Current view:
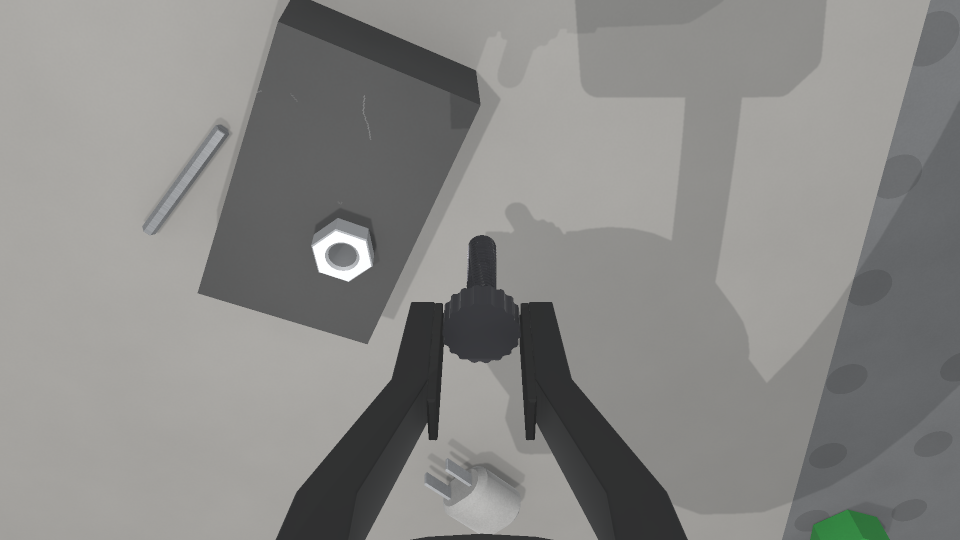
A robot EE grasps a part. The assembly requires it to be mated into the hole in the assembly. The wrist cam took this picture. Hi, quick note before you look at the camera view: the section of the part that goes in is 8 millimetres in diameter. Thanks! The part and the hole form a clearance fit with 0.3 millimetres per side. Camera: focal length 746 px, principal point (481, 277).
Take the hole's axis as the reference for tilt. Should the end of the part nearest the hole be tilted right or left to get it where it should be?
left
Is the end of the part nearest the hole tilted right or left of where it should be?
right
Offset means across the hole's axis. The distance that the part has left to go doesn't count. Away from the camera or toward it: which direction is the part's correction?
Away from the camera.
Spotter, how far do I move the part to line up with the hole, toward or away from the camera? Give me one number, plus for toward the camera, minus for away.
-17.2 mm
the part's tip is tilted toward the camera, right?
yes
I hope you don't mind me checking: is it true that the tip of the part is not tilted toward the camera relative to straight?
No
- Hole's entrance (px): (342, 256)
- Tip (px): (482, 246)
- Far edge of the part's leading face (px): (480, 257)
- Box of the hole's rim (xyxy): [327, 244, 356, 268]
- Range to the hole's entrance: 23.3 cm
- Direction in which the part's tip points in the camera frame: [0.01, -0.60, 0.80]
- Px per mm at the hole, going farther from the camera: 2.7
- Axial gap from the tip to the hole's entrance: 16.7 mm
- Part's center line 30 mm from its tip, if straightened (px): (488, 311)
